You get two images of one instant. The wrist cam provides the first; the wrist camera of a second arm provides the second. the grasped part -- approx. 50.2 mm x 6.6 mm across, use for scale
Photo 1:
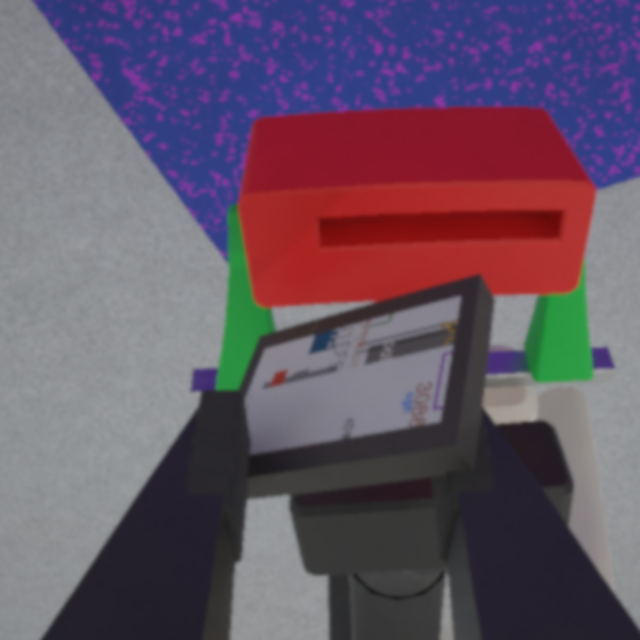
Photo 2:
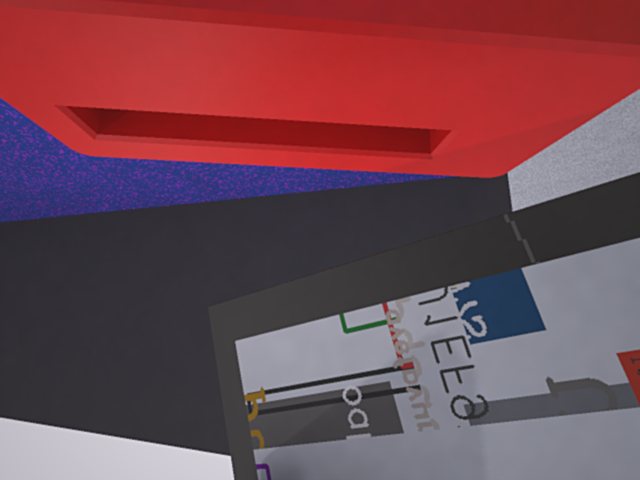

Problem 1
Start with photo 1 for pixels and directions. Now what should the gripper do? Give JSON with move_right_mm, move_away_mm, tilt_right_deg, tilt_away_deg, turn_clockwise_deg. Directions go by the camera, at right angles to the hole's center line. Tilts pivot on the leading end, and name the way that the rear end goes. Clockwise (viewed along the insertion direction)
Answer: {"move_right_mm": 17.7, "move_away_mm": -6.0, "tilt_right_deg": 15, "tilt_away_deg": -2, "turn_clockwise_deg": 28}

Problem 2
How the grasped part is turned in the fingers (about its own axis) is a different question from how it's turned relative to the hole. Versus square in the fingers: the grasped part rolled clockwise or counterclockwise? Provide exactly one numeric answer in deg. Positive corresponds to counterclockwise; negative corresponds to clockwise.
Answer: +31

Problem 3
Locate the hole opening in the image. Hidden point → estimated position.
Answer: (443, 228)

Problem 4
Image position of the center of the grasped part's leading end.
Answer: (368, 317)

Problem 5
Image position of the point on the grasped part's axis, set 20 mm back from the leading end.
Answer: (346, 396)

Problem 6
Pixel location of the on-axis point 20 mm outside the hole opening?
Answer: (458, 287)

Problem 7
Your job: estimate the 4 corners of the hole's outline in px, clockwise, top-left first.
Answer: (318, 219), (563, 211), (559, 240), (320, 249)

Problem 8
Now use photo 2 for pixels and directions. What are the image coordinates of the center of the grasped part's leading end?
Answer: (405, 249)

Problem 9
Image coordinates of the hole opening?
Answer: (267, 135)

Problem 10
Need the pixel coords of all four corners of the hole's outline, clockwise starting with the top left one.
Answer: (62, 108), (453, 132), (431, 157), (96, 138)

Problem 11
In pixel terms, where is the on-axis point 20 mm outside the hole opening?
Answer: (258, 275)

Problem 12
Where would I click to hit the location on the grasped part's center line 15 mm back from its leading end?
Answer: (451, 394)

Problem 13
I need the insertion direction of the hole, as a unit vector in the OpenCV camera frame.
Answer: [0.03, -0.98, 0.21]

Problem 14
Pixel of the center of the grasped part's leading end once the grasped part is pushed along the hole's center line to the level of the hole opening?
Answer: (401, 108)

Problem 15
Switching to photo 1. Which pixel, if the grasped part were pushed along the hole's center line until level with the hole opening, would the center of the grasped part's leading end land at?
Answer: (364, 264)
